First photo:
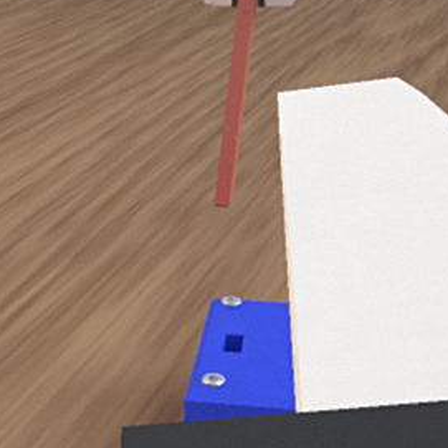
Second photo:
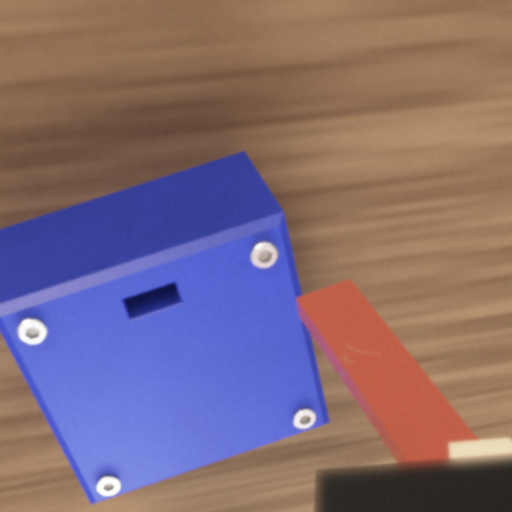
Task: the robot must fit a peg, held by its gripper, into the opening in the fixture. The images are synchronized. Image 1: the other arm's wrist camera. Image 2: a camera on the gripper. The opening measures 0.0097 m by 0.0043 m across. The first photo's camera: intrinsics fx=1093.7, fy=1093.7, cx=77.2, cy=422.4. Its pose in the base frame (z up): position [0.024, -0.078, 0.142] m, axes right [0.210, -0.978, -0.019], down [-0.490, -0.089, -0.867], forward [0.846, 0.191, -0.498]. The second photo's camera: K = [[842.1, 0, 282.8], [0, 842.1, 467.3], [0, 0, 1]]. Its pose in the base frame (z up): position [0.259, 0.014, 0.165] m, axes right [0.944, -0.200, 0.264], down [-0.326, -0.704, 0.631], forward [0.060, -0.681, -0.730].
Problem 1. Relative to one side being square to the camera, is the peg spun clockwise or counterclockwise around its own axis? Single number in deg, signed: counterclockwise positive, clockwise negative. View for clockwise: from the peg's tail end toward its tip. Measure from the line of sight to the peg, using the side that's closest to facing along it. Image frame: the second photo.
-22.8

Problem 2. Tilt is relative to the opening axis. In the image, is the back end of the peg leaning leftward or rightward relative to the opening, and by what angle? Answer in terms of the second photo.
Rightward, 3.6°

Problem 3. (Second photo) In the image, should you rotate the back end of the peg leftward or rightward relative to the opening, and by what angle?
Leftward, 3.6°

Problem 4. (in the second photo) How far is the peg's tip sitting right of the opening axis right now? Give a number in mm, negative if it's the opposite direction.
25.9

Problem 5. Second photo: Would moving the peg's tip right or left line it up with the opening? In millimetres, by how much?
left, 25.9 mm

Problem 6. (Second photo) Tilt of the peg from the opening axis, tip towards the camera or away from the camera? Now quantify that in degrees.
towards, 4.2 deg

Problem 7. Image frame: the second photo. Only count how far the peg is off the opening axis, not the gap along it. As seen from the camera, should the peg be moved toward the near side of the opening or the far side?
far

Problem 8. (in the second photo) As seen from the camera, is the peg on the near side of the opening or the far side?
near
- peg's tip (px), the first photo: (223, 202)
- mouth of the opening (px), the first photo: (233, 342)
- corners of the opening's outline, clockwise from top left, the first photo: (225, 333), (244, 334), (240, 352), (221, 351)
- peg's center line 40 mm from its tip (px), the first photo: (244, 28)
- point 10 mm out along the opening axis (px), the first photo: (235, 303)
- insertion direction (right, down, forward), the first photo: [0.02, 0.87, 0.50]
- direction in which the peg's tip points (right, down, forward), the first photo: [-0.06, 0.89, 0.45]
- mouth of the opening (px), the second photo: (152, 301)
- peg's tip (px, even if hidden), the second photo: (323, 296)
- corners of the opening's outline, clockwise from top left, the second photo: (122, 300), (175, 282), (182, 303), (130, 320)
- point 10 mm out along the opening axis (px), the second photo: (161, 330)
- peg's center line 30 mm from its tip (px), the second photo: (410, 415)
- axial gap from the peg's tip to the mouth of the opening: 24.9 mm
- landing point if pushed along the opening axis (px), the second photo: (280, 227)
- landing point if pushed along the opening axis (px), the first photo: (218, 297)
